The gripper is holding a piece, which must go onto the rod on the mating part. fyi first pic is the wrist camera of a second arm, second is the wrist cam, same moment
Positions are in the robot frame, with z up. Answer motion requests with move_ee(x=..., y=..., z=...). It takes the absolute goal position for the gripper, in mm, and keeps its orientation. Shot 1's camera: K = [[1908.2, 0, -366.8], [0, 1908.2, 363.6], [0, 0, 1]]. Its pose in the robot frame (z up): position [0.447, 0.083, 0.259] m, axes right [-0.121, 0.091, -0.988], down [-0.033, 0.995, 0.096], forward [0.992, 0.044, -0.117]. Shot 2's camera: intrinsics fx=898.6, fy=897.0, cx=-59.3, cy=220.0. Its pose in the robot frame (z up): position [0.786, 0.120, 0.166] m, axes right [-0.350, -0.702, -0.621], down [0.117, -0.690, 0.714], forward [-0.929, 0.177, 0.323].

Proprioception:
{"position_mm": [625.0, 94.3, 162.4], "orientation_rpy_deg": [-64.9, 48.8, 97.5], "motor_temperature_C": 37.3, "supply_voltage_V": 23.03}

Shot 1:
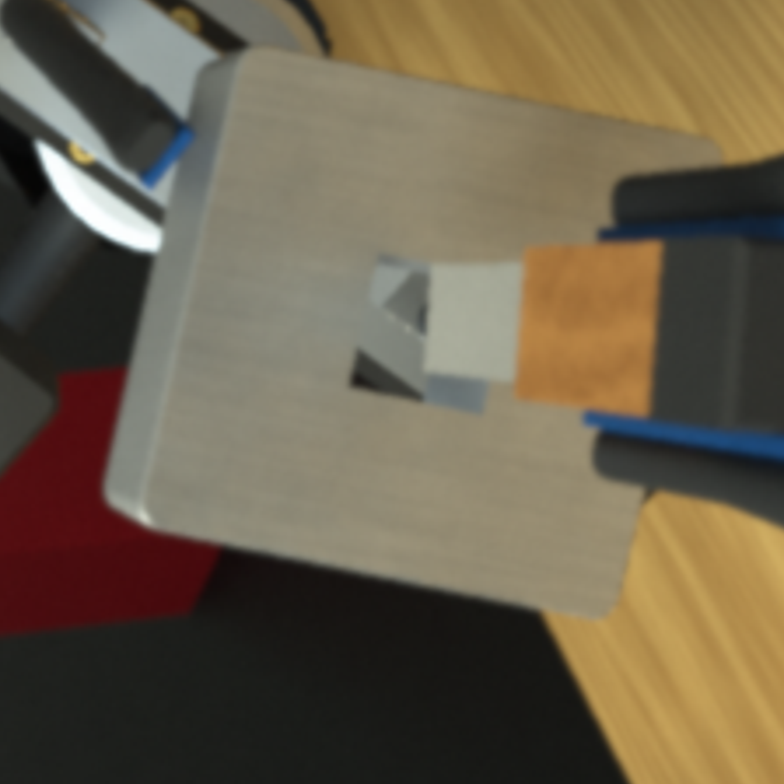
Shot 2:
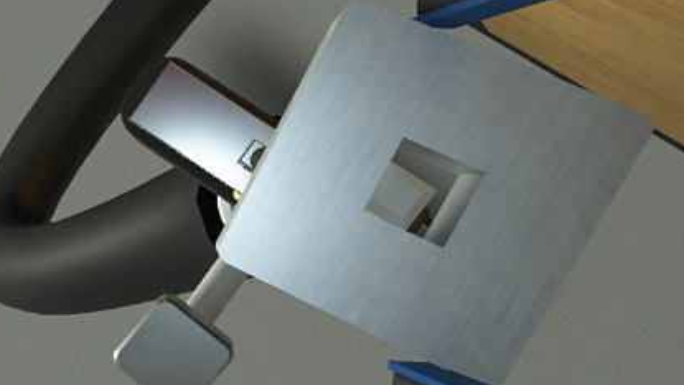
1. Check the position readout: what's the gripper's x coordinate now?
625.0 mm

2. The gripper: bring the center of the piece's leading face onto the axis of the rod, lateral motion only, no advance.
move_ee(x=625.0, y=92.9, z=162.1)
